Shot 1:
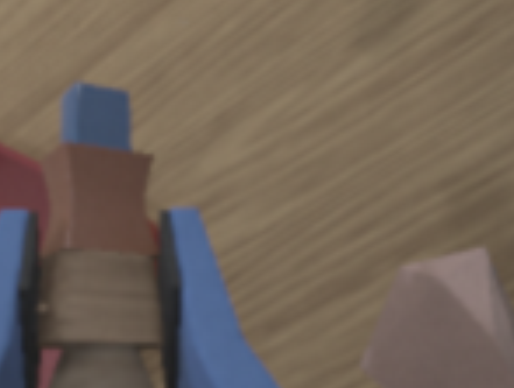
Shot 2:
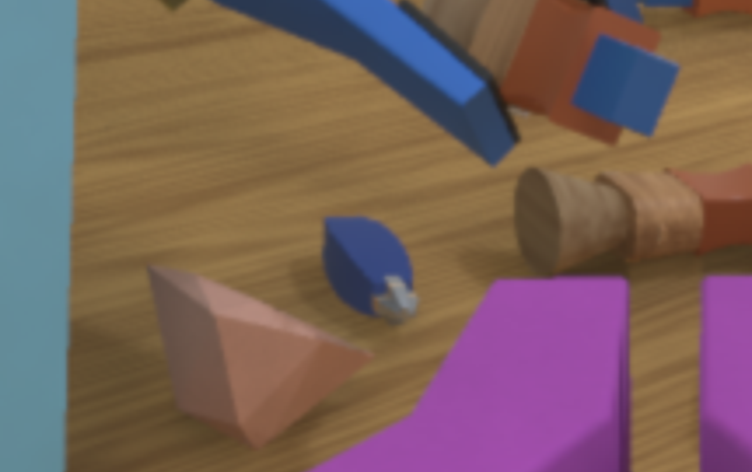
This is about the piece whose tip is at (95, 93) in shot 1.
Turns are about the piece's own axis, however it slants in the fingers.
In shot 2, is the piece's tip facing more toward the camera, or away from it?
Toward
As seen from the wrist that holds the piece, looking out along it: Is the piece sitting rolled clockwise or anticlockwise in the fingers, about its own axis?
Clockwise
